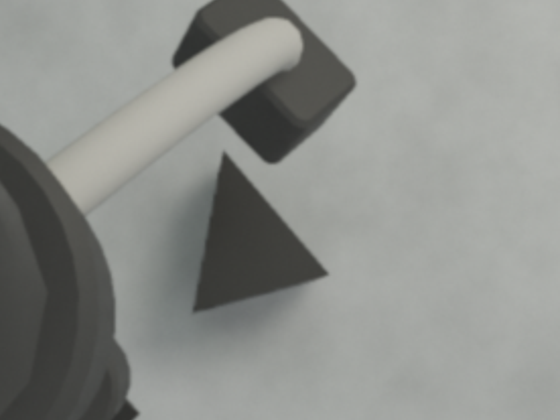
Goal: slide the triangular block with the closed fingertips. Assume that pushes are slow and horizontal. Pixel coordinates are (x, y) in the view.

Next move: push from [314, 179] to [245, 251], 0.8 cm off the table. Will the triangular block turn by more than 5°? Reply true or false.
false
